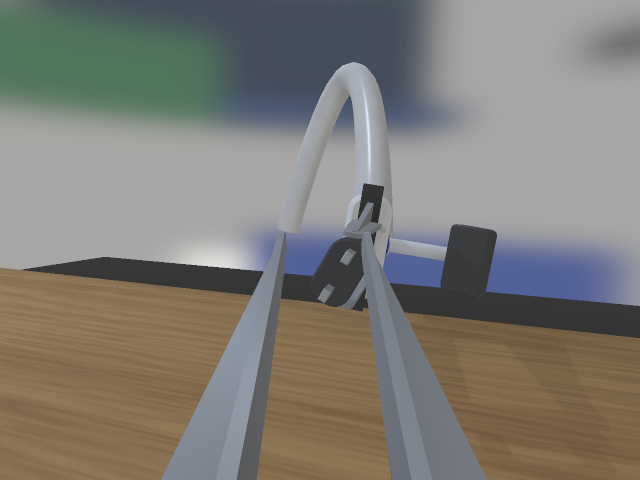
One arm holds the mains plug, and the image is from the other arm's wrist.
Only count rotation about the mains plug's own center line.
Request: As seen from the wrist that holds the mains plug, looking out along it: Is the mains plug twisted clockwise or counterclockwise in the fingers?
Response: counterclockwise

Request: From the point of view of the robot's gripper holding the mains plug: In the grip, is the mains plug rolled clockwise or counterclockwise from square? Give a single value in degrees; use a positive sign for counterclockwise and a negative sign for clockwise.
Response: +21

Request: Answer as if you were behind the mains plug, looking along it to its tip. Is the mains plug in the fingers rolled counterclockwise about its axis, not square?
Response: yes
